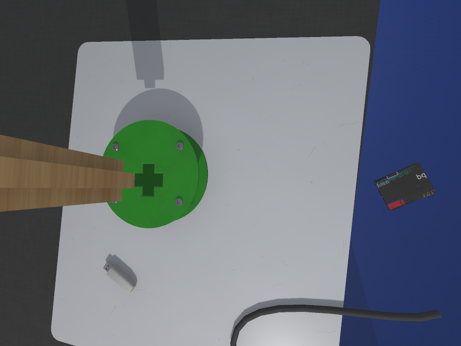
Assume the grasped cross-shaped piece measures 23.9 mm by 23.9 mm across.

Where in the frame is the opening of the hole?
(147, 179)
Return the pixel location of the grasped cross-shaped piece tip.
(115, 180)
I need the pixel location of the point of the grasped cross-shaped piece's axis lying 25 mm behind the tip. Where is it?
(81, 178)
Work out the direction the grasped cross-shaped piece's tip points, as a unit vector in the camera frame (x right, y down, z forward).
[0.13, 0.06, 0.99]
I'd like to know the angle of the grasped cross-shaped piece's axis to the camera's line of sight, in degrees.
36
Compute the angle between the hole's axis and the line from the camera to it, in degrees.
32
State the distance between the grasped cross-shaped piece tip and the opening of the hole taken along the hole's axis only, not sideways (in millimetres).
41
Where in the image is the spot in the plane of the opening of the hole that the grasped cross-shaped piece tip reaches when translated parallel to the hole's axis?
(153, 180)
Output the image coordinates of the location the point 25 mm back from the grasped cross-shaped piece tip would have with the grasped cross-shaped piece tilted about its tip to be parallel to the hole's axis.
(78, 181)
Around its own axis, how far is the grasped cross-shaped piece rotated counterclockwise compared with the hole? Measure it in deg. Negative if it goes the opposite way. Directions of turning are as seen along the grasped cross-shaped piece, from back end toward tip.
0
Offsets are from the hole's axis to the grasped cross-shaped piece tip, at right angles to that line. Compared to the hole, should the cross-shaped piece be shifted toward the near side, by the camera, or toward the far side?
Toward the far side, 5 mm.
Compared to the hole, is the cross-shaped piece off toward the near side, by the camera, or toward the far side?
Toward the near side, 5 mm.
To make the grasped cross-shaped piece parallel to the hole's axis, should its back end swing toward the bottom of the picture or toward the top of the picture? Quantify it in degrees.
3° down
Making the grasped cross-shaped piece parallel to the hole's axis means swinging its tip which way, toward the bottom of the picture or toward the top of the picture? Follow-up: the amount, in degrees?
3° up
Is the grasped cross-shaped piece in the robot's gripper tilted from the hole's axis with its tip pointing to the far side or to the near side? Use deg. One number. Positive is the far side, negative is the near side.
3
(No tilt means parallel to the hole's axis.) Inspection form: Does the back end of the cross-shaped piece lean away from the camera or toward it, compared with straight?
The back end leans 3° toward the camera.
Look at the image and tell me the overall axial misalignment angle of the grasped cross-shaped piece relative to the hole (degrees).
4
